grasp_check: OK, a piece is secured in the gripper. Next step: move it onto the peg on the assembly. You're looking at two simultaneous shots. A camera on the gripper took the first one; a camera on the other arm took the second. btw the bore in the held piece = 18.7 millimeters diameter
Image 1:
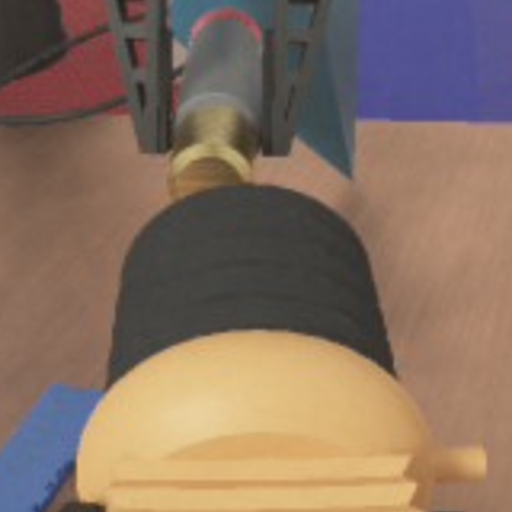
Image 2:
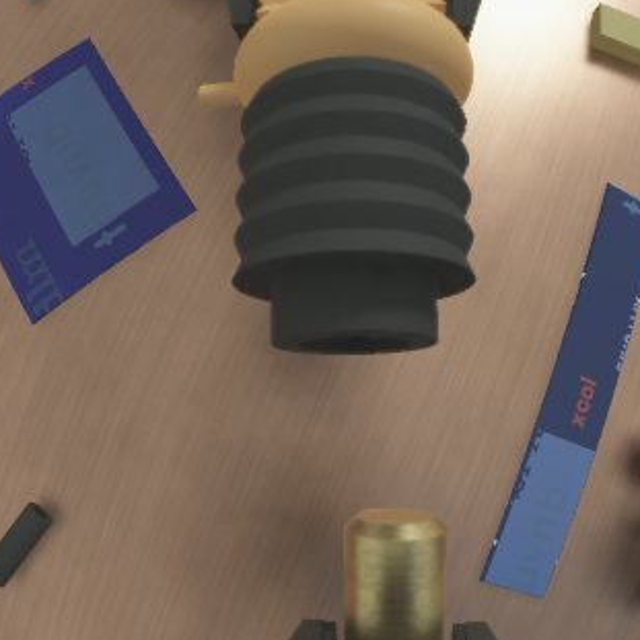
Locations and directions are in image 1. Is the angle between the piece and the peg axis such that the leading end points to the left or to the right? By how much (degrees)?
2° left
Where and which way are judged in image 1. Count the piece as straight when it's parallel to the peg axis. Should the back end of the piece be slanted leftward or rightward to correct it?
It should be slanted leftward.
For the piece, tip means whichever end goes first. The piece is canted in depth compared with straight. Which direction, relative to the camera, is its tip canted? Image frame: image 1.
Toward the camera
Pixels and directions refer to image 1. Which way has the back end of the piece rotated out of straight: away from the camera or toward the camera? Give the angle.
Away from the camera, 4°
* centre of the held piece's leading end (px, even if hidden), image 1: (245,258)
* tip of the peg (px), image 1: (209,187)
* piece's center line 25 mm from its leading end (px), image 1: (249,352)
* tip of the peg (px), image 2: (396,515)
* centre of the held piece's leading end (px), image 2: (354,345)
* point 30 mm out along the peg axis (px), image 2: (398,335)
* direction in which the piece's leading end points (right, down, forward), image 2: [0.02, 1.00, -0.09]
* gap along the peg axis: 28.3 mm
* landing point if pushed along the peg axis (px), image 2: (352,514)
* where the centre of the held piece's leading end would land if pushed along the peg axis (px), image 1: (246,187)
